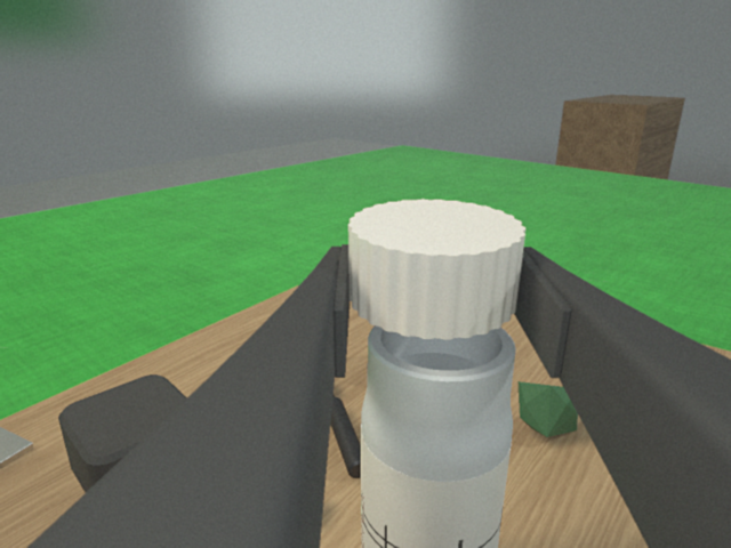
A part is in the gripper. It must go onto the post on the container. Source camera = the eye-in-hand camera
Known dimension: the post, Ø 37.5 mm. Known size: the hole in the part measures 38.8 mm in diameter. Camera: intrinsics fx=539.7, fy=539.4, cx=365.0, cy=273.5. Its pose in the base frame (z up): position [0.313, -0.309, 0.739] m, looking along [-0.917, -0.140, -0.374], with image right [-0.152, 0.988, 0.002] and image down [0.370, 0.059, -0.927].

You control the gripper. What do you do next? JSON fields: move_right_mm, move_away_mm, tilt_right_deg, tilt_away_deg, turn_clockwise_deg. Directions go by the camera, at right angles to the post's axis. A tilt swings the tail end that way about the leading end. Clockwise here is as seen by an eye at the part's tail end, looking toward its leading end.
{"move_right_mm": 3.0, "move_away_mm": -4.6, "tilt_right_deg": 0, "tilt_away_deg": 2, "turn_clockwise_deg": 0}

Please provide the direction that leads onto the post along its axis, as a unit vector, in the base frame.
[0.00, 0.00, -1.00]

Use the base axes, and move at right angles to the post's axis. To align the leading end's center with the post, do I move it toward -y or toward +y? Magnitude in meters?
+y, 0.0030 m

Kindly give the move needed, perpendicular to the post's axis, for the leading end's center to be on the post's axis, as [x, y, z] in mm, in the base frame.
[4.5, 3.0, 0.0]
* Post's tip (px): (440, 338)
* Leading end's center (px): (431, 297)
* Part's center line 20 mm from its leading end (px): (435, 224)
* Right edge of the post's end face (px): (512, 343)
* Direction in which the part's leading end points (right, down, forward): [0.00, 0.92, 0.40]
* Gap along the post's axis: 0.0092 m
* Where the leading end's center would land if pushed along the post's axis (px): (429, 329)
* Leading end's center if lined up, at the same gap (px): (442, 305)
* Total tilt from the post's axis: 1.8°
